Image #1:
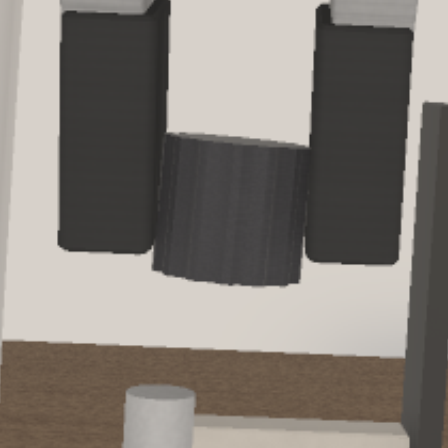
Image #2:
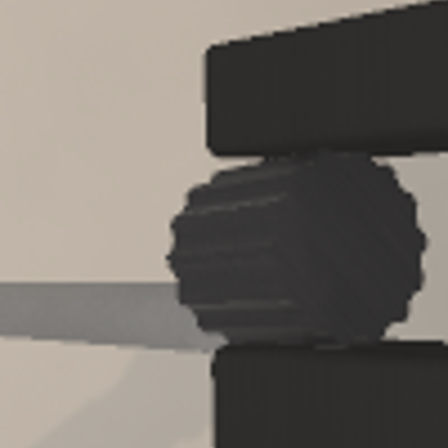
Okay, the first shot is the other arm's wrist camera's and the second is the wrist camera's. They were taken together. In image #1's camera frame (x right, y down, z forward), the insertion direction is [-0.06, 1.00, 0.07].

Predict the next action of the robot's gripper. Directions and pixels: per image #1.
Swing the gripped item's rear end 2° left, pivoting on its leading end. Move the gripped item 6.6 mm left and 5.0 mm toward the camera. Then push it straight on.
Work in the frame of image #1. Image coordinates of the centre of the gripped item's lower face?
(225, 274)
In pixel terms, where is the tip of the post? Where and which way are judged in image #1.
(160, 392)
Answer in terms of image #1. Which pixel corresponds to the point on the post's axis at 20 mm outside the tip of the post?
(170, 214)
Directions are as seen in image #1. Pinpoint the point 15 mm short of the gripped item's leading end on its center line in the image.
(238, 144)
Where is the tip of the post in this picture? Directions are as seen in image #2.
(208, 317)
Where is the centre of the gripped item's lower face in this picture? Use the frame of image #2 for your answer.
(241, 256)
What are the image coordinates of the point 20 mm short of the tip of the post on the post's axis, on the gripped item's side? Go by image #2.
(336, 321)
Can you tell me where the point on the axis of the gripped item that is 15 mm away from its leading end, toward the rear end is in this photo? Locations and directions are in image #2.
(348, 246)
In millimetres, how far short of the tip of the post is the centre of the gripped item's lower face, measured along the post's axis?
13.0 mm
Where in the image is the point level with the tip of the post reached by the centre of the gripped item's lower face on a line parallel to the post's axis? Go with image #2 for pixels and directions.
(165, 259)
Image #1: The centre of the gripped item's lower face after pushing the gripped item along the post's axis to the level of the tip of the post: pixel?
(219, 385)
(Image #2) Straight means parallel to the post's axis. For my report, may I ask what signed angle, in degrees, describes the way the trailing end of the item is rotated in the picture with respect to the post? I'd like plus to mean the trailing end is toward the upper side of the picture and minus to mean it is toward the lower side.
+2°
